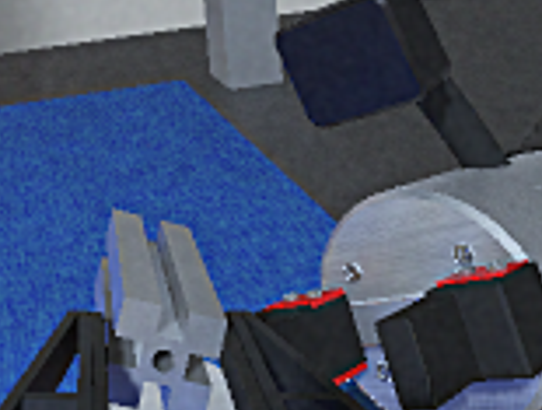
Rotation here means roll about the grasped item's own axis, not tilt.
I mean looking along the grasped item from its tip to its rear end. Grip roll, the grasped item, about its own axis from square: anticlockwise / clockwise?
anticlockwise
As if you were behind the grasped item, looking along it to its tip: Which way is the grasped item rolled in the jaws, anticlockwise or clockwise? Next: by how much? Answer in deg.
13° clockwise
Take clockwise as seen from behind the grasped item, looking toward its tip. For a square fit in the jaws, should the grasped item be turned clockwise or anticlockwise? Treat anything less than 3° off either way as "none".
anticlockwise
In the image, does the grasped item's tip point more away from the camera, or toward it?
away
